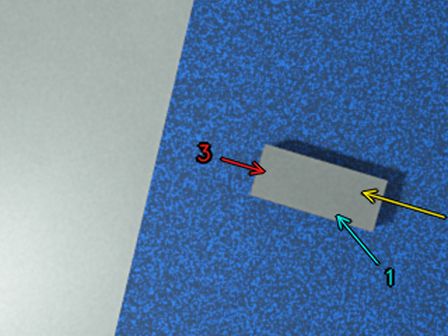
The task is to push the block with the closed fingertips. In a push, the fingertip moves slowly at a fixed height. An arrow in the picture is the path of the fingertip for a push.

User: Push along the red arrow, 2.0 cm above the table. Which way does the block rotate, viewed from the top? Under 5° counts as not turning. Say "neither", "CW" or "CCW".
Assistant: neither

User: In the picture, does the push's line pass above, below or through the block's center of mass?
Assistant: Through it

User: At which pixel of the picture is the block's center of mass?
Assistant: [315, 188]

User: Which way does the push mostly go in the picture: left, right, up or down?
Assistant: right

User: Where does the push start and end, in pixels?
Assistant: From [221, 159] to [263, 171]
